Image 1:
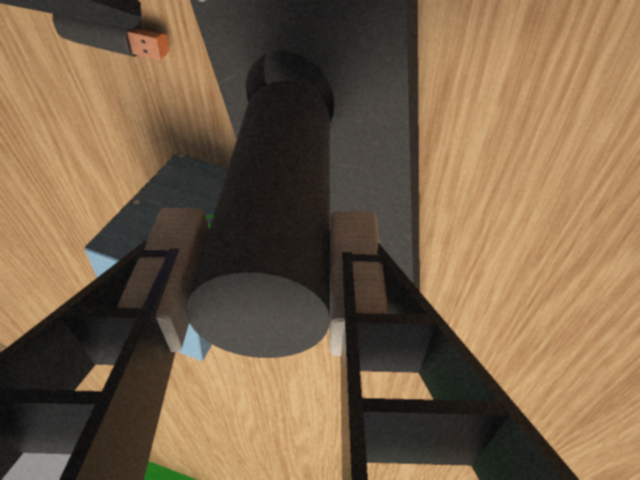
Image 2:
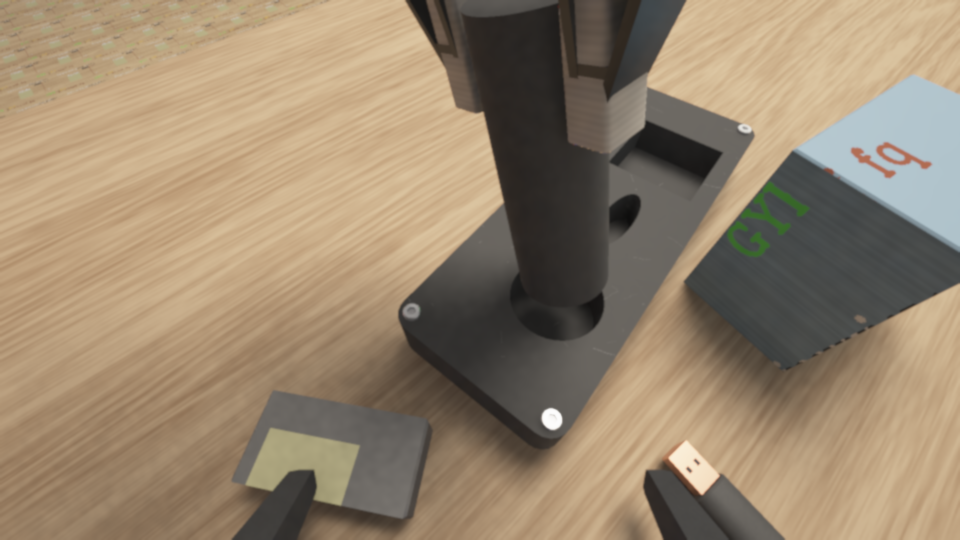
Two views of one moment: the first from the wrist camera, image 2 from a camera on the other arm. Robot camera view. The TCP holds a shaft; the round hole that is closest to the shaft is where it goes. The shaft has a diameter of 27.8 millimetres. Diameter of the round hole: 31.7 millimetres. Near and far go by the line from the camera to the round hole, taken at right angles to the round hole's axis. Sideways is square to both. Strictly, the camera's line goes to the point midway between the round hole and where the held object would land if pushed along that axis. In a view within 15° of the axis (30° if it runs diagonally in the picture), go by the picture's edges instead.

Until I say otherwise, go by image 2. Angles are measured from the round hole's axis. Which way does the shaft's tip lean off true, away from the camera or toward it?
Toward
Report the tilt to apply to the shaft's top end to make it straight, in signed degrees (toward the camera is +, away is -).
+6.1°
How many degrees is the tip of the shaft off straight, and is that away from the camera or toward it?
6.1°, toward the camera
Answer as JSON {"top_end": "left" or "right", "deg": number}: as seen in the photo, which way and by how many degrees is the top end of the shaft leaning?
{"top_end": "left", "deg": 15.9}
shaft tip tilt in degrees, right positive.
15.9
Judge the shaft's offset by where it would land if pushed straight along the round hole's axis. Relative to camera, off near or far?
Far
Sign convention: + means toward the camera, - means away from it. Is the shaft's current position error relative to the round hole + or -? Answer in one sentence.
The error is -.
